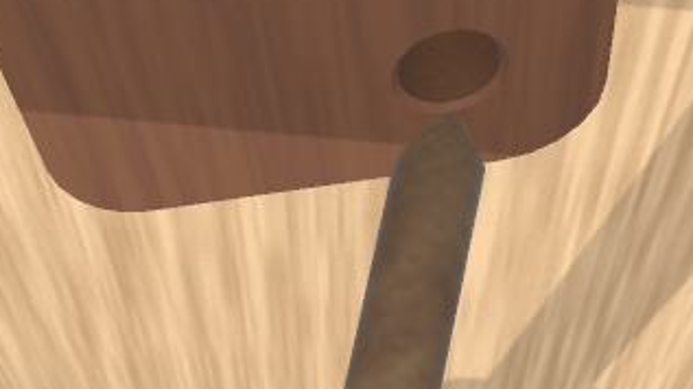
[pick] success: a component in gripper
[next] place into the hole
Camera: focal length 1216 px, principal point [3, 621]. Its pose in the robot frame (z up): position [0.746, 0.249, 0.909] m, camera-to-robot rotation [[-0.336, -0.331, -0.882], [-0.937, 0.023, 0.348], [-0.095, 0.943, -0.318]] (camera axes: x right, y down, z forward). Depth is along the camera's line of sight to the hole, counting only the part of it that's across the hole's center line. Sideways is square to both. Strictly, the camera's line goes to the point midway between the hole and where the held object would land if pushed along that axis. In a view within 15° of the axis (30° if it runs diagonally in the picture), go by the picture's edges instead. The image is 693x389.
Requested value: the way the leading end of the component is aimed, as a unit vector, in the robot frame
[0.04, -0.19, -0.98]
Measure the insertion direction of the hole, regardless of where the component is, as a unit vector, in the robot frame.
[0.00, 0.00, -1.00]
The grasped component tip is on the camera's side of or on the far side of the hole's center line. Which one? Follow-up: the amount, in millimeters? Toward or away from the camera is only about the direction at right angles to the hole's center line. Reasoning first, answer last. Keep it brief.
Leading end at [448, 124], hole at [448, 73]
Gap along the axis ≈ 4.9 mm
Pushed straight in, it lands at [446, 78]
Its miss has a component of 5.2 px away from the camera
Scale that way ≈ 8.27 px/mm
Offset = 5.2 / 8.27 = 0.6 mm
Answer: far side, 0.6 mm
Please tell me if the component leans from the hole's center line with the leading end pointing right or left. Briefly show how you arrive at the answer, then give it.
Leading end at [448, 124]
20 mm back along its center line: [404, 330]
If it were straight, that would be at [453, 323]
The difference has a component of 49.3 px left
At about 12.92 px/mm, that's 49.3 / 12.92 = 3.8 mm
Its back end leans asin(3.8 / 20) = 11° that way, so its leading end points right
Answer: right
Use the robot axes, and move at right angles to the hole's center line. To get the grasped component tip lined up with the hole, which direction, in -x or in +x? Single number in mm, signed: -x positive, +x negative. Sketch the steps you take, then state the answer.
Move right ≈ 0.2 mm, along [0.01, -1.00, 0.00]
Move away from the camera ≈ -0.6 mm, along [-1.00, -0.01, 0.00]
x: 0.2 × 0.01 + -0.6 × -1.0 = 0.6 mm
Answer: -0.6
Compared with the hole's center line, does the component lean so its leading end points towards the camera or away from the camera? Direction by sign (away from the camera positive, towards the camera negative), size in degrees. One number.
-2
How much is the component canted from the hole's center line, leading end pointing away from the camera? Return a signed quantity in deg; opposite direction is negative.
-2
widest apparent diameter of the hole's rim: 106 px
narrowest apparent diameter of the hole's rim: 69 px
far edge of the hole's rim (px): [449, 107]
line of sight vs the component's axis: 53 deg
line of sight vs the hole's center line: 48 deg
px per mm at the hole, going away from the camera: 8.3
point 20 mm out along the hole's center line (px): [454, 267]
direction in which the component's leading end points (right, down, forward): [0.26, -0.94, 0.21]
